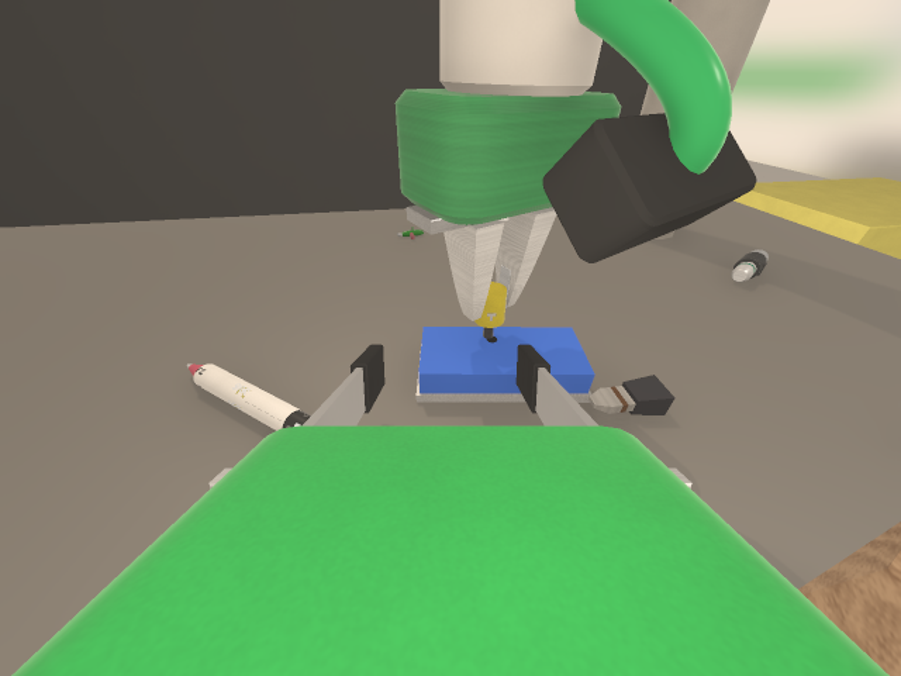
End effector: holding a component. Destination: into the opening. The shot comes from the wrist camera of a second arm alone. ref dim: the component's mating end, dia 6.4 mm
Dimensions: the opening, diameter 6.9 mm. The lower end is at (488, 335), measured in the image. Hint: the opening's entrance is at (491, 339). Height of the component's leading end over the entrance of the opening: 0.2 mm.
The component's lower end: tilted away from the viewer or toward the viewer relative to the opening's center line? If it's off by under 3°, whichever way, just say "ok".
ok
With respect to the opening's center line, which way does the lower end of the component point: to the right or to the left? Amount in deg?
1.6° right
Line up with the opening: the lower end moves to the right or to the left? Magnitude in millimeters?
3 mm right
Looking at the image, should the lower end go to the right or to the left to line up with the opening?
Right
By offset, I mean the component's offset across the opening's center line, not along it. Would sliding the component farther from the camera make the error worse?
Yes
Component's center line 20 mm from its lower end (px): (489, 308)
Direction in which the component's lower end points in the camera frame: [0.02, 0.80, 0.60]
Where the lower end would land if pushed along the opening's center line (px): (487, 336)
